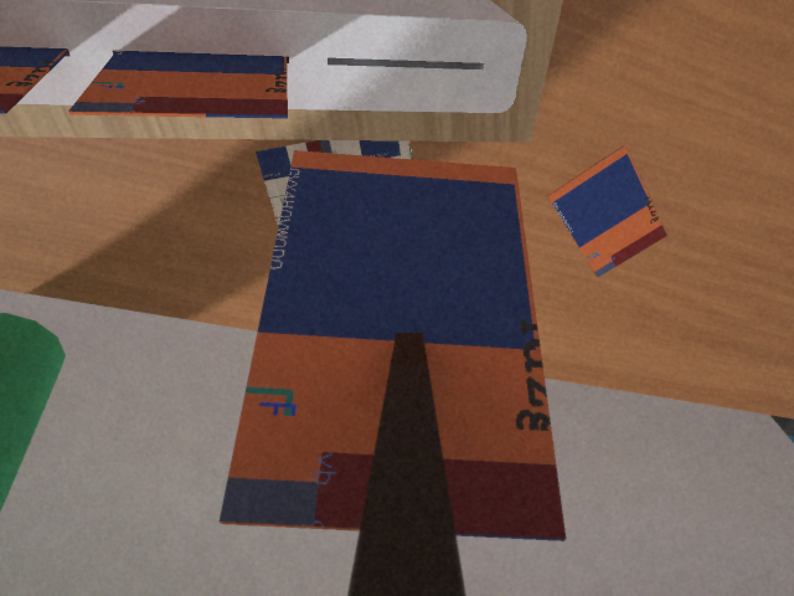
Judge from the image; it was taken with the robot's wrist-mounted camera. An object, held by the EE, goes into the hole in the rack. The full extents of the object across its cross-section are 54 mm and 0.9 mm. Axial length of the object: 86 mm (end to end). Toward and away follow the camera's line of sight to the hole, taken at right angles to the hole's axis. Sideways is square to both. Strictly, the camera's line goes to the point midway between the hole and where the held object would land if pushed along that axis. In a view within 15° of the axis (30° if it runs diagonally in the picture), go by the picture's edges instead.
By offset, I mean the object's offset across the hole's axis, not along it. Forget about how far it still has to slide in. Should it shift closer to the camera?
No

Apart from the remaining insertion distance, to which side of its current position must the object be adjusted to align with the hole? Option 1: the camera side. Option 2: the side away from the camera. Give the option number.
2

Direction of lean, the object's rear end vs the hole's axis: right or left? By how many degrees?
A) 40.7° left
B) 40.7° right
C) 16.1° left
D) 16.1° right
C

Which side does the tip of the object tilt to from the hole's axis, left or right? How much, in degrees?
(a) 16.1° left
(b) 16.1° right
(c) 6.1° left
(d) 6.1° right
b

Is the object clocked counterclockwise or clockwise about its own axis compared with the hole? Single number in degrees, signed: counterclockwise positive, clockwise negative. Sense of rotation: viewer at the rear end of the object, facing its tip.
1.1

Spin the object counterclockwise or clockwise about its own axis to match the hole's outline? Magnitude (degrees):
clockwise, 1.1°

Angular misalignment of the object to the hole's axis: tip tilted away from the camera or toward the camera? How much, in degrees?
toward, 10.2°

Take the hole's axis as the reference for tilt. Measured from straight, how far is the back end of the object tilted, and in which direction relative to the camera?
10.2°, away from the camera

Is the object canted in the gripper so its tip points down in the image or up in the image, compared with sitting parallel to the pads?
up

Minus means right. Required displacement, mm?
-12 mm
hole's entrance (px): (407, 63)
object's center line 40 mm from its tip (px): (401, 293)
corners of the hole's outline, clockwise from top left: (327, 57), (484, 63), (483, 69), (327, 64)
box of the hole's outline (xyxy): [327, 57, 484, 69]
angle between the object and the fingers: 29.7°
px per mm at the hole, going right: 2.9
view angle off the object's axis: 40.9°
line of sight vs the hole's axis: 19.0°
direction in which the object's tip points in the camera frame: [0.03, -0.81, 0.58]
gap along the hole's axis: 76 mm
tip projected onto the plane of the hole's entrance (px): (369, 65)
